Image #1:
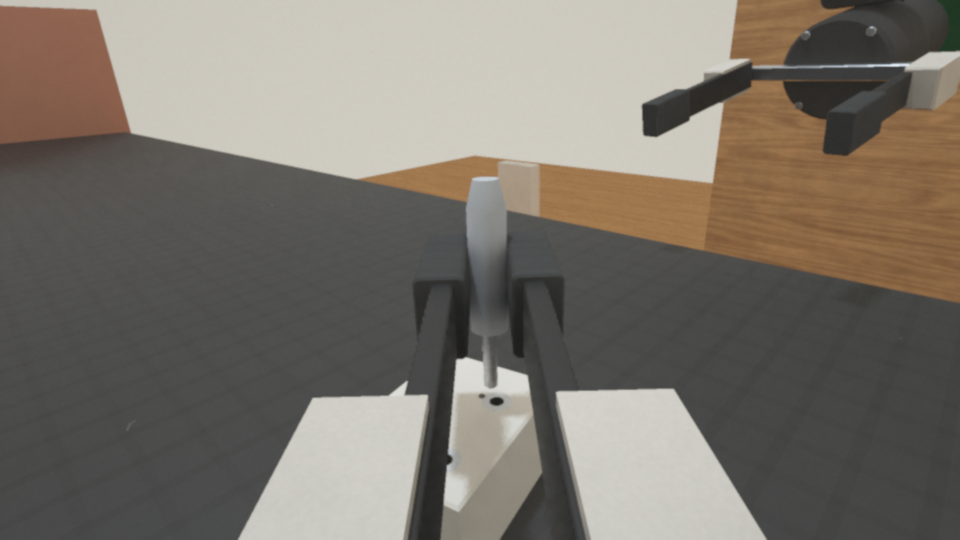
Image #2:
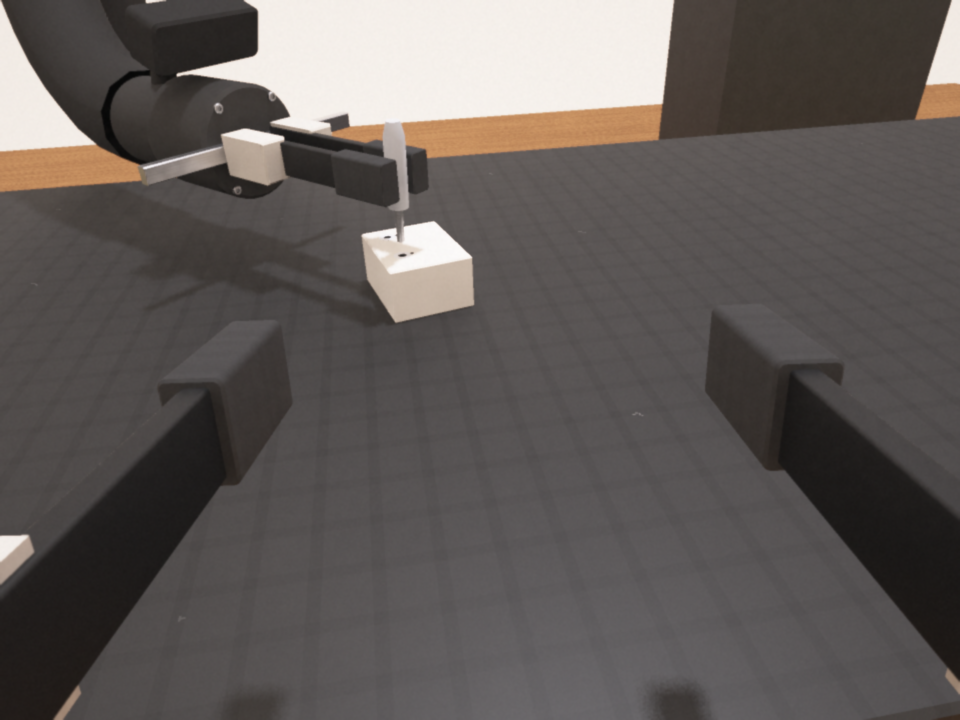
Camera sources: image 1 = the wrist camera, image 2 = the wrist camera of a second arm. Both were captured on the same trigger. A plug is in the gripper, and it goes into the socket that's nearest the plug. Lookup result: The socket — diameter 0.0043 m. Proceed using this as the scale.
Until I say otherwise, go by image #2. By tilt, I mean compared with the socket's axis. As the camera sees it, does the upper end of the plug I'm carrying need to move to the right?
No
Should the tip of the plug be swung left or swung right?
It should be swung right.
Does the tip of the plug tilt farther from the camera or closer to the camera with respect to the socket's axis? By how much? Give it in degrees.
2 degrees farther
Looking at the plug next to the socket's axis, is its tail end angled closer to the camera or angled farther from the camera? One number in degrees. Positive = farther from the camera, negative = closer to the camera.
-2
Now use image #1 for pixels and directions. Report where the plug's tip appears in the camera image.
(490, 386)
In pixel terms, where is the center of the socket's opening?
(496, 401)
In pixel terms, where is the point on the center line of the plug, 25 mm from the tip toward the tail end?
(488, 304)
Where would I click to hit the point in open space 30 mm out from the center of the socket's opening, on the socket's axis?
(494, 308)
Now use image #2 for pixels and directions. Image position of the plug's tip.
(400, 241)
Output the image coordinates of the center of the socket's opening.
(402, 255)
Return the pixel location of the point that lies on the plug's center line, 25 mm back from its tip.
(397, 192)
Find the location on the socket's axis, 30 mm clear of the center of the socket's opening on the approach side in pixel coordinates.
(396, 196)
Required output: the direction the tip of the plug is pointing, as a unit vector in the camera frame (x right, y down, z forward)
[0.00, 0.83, 0.56]
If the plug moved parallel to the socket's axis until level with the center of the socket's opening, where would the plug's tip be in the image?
(402, 253)
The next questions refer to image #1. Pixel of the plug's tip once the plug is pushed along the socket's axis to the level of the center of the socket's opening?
(491, 404)
